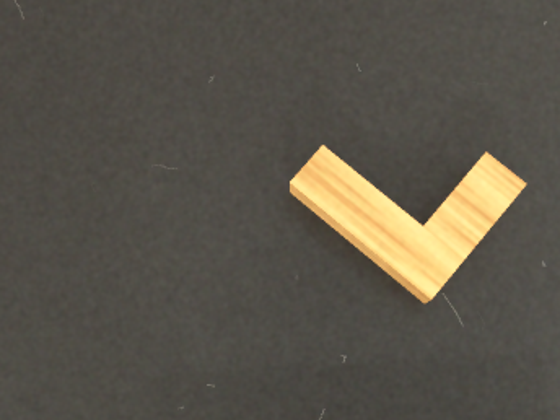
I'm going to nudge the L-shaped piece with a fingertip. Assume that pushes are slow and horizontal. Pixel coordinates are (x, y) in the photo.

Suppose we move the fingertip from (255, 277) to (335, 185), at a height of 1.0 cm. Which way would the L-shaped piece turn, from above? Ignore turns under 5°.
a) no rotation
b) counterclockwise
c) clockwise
c
